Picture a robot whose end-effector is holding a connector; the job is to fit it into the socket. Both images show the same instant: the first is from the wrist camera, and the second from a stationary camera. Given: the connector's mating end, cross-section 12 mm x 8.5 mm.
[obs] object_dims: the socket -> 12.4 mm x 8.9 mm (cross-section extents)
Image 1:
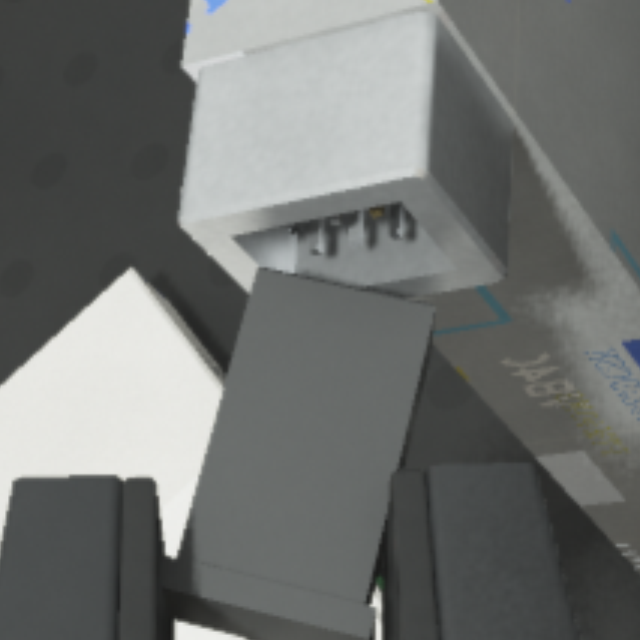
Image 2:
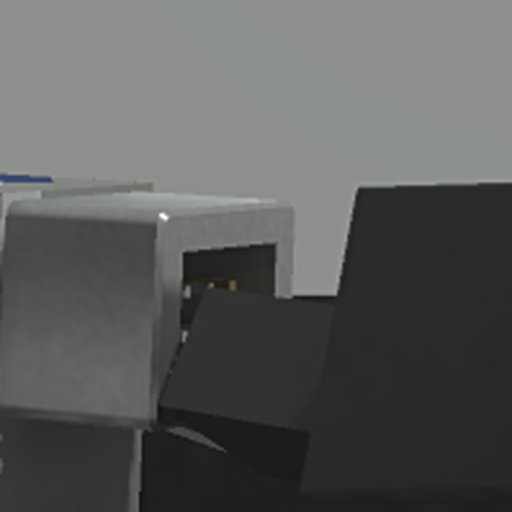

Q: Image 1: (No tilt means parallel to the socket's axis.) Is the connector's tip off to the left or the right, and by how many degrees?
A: The right, 9°
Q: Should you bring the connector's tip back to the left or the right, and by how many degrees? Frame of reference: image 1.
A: The left, 9°
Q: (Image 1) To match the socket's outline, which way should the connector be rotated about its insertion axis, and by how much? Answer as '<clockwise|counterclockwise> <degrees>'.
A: counterclockwise 27
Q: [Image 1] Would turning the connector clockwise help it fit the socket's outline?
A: No.
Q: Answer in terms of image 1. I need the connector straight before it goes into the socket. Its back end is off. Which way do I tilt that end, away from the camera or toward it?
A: Toward the camera.
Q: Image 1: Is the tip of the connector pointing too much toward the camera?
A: Yes
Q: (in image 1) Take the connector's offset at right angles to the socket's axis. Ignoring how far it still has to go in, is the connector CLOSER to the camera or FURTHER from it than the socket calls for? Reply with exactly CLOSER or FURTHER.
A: FURTHER
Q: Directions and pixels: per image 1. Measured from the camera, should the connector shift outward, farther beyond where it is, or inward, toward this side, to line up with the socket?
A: Inward
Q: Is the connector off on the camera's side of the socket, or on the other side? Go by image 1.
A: the other side
